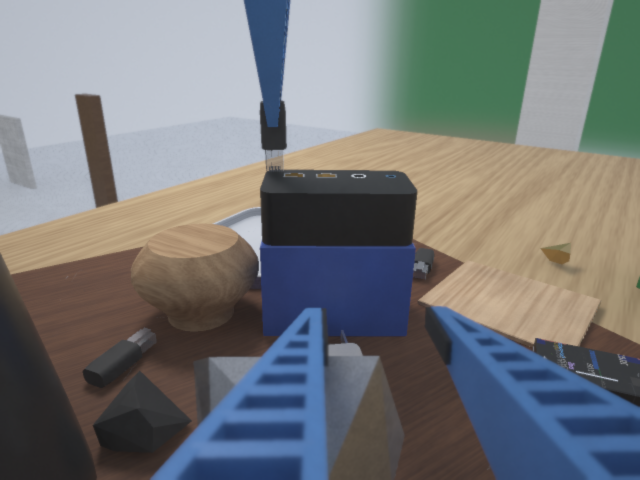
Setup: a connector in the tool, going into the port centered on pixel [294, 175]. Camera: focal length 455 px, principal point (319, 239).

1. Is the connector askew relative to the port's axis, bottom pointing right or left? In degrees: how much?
right, 1°
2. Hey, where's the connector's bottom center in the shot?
(275, 170)
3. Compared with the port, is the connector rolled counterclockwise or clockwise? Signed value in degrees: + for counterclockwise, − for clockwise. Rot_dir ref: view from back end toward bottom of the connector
1
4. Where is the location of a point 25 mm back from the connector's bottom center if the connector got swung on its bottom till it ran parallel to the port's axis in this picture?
(274, 132)
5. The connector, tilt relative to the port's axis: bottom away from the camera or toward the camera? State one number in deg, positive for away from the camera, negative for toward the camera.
2
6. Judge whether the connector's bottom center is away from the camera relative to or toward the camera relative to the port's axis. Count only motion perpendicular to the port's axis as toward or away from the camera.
away
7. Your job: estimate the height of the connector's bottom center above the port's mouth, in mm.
1.3 mm
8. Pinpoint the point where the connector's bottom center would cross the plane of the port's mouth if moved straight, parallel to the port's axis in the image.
(275, 172)
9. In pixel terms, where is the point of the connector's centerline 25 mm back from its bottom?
(273, 132)
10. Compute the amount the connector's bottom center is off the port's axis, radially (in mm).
15.0 mm
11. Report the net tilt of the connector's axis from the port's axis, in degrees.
2°
